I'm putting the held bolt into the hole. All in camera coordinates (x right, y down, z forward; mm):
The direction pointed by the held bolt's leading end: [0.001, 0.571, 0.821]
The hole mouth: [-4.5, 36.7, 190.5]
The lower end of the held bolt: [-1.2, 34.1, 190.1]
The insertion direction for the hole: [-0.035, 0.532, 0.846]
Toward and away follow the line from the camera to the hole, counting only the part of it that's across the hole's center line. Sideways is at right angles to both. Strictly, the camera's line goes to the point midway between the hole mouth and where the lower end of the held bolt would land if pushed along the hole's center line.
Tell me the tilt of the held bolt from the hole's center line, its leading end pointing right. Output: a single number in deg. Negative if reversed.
2
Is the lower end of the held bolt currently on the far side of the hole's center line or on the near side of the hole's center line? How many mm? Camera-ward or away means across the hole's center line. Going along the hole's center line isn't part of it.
far side, 2.2 mm
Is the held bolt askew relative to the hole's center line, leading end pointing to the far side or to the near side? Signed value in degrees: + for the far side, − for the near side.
-3
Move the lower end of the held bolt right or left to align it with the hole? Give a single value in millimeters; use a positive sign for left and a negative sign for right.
3.1
